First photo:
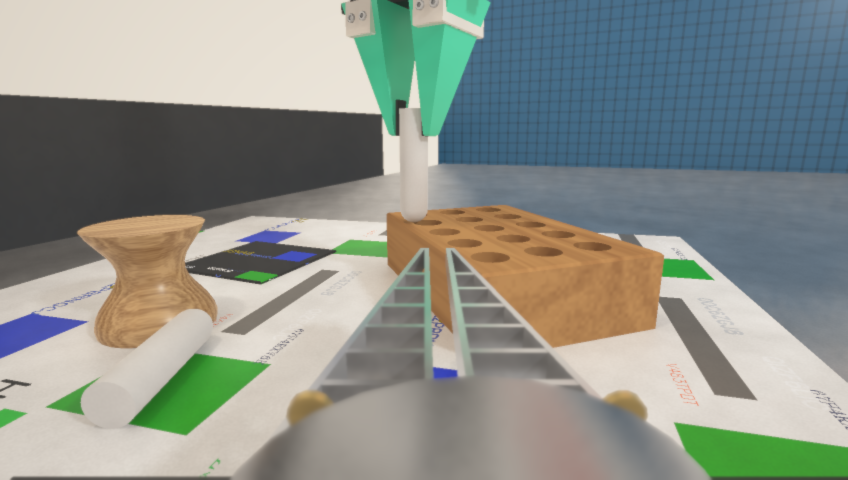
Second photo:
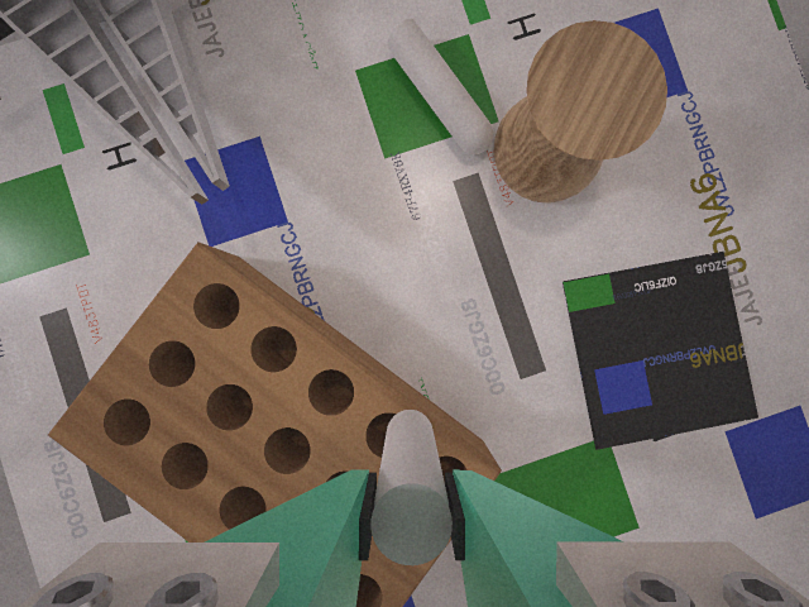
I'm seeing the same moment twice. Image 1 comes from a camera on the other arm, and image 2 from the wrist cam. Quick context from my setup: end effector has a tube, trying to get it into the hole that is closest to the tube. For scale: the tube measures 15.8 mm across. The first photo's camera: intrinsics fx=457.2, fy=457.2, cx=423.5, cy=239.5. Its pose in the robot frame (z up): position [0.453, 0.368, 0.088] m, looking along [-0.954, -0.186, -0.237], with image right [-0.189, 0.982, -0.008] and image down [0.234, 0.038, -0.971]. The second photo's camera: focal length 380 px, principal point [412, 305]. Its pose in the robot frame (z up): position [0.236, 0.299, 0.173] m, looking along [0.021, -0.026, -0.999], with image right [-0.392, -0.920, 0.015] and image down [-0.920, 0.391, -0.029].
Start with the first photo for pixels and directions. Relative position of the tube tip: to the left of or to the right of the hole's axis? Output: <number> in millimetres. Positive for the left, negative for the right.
+8
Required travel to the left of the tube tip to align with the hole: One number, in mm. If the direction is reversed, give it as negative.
-8
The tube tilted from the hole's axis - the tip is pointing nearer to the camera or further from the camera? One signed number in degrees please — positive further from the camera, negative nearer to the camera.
0
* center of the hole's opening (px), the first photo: [428, 222]
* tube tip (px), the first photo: [414, 221]
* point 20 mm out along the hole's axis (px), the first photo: [427, 187]
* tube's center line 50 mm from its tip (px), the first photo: [413, 133]
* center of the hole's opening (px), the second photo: [388, 435]
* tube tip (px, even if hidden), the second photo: [409, 426]
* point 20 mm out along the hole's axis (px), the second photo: [385, 456]
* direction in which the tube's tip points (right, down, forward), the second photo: [-0.01, 0.02, 1.00]
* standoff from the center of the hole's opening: 0 mm
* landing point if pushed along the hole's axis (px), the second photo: [409, 426]
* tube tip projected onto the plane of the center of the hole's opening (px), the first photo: [414, 222]
